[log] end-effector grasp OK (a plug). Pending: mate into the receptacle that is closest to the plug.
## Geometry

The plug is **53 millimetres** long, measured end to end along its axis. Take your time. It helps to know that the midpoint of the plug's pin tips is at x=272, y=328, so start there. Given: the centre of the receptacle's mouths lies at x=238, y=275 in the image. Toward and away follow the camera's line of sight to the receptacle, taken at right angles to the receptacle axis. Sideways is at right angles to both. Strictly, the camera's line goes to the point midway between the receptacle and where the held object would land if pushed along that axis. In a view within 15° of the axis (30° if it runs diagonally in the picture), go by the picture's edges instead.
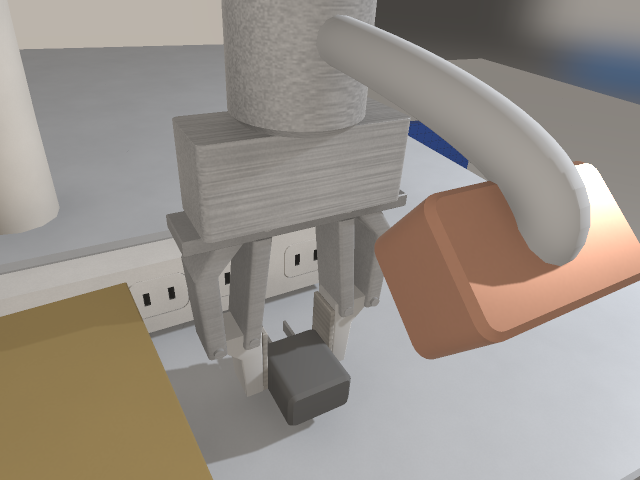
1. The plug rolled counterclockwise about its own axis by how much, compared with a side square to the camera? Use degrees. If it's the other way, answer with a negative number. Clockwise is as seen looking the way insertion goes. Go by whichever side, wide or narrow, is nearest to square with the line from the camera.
-23.5
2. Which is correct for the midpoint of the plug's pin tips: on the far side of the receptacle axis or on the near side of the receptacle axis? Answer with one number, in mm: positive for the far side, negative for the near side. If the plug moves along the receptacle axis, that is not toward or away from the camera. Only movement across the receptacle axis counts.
12.4
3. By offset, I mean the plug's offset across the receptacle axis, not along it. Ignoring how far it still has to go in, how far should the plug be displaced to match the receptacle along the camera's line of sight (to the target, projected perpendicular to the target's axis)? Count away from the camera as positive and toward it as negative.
-12.4 mm
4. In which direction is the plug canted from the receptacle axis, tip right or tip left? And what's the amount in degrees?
0.0 degrees
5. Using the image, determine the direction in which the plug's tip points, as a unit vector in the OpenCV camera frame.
[-0.48, -0.48, 0.73]
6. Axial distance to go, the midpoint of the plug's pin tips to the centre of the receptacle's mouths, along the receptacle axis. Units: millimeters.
36.7 mm
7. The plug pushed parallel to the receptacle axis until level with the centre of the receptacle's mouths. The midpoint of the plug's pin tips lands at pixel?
x=247, y=289
